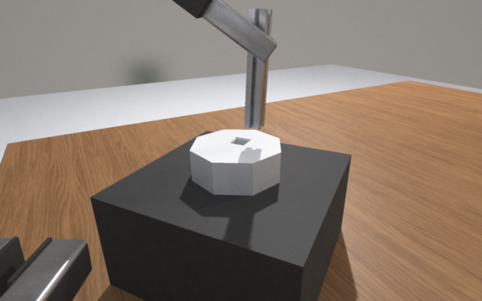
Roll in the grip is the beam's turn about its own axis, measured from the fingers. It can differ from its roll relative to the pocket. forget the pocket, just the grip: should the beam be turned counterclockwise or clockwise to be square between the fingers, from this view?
counterclockwise
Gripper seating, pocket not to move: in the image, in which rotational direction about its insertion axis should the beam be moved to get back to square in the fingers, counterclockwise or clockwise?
Counterclockwise
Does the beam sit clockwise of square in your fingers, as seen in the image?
Yes
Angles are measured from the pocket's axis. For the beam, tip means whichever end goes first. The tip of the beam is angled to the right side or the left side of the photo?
It is angled to the left side.
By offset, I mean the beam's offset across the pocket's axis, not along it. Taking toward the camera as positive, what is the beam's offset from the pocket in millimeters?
4.6 mm
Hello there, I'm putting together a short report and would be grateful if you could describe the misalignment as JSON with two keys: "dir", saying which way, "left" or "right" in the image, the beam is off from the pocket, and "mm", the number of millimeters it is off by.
{"dir": "right", "mm": 9.9}
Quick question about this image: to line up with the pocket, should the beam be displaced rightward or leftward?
It should be displaced leftward.
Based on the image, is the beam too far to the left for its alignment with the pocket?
No
